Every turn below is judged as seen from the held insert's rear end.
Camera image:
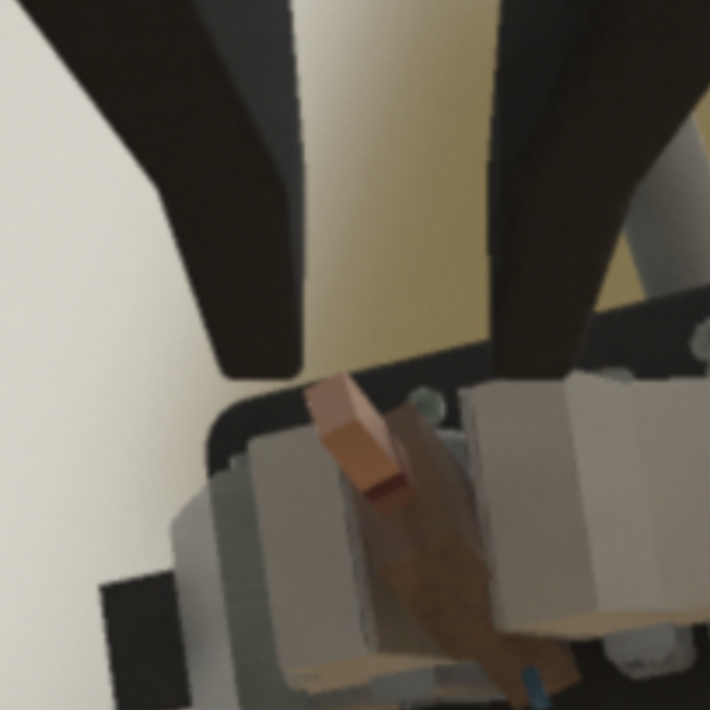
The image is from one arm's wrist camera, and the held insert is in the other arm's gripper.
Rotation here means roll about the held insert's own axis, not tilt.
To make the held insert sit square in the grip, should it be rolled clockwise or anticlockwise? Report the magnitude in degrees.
19° anticlockwise
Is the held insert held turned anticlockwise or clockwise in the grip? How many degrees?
19° clockwise
